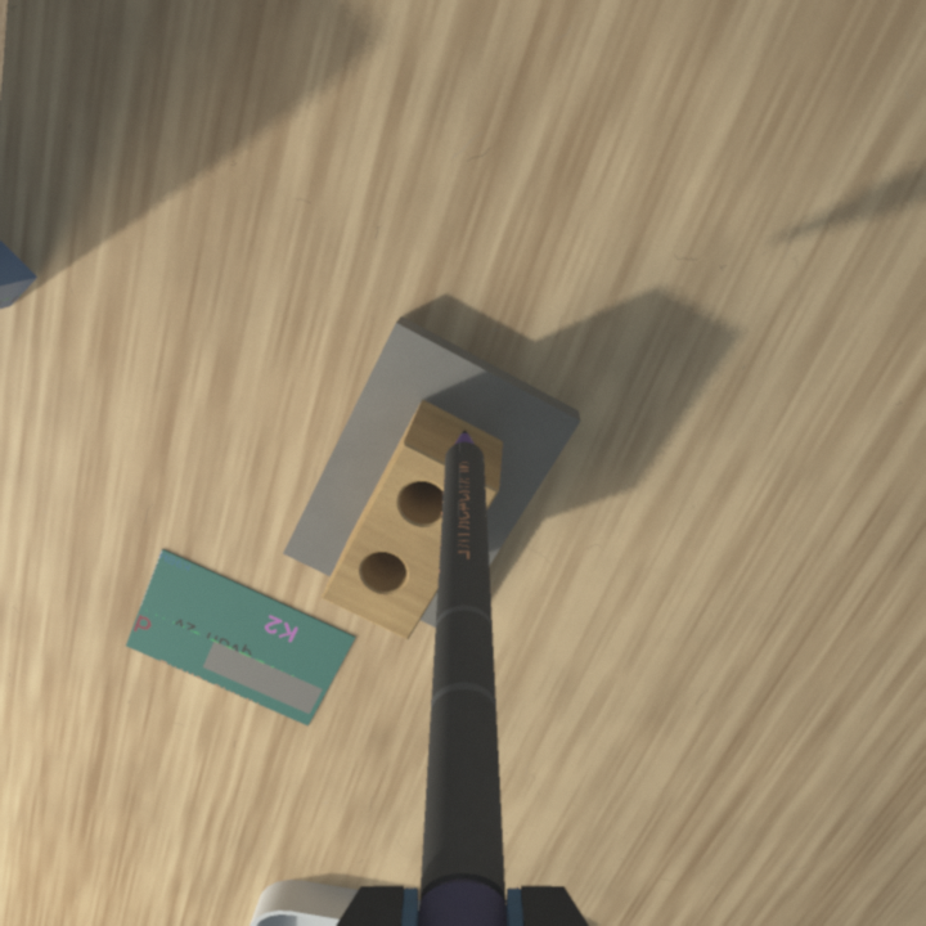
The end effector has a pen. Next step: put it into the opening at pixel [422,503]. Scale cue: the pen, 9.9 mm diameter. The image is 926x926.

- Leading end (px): (464, 431)
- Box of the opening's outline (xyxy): [398, 481, 446, 525]
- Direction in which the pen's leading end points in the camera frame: [0.00, -0.45, 0.90]
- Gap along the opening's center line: 8 mm
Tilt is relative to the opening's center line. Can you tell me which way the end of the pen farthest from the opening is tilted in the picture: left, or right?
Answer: Right
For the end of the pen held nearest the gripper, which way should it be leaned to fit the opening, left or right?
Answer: left
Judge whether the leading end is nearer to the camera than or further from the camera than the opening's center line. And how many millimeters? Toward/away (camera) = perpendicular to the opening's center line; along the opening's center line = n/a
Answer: Nearer, 29 mm
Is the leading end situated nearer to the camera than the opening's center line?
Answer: Yes
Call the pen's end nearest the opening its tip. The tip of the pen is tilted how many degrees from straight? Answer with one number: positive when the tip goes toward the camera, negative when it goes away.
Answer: +3.2°
